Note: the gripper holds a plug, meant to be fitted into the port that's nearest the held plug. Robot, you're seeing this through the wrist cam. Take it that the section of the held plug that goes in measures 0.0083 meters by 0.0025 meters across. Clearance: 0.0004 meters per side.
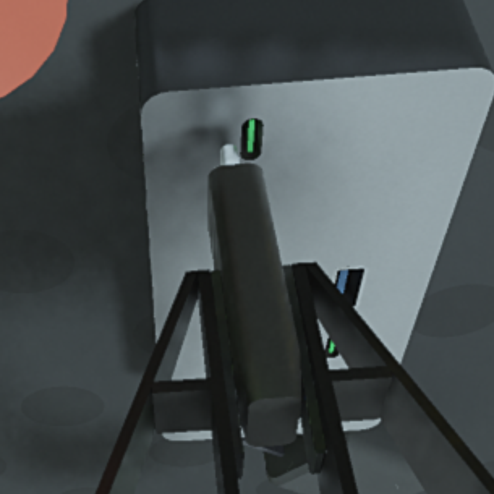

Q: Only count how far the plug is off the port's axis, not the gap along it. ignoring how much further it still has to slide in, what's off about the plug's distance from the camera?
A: it's too far
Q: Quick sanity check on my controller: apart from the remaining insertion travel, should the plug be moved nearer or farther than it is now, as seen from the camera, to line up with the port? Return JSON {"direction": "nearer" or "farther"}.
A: {"direction": "nearer"}
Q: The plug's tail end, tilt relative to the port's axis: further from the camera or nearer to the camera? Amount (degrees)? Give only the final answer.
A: 2° nearer
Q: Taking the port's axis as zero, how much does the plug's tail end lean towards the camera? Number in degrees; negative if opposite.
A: +2
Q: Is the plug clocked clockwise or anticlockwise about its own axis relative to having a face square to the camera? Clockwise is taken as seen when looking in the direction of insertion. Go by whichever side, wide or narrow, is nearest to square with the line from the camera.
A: clockwise
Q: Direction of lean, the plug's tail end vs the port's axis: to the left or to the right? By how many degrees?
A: 1° right
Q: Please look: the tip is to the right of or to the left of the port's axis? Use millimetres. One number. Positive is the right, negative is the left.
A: -4.0
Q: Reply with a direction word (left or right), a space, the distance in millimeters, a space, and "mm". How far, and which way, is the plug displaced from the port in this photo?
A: left 4.0 mm
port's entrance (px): [251, 139]
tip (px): [228, 163]
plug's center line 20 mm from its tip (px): [246, 267]
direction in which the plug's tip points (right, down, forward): [-0.04, -0.77, 0.63]
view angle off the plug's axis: 46°
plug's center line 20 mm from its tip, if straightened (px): [244, 270]
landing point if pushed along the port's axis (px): [226, 150]
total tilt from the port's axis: 2°
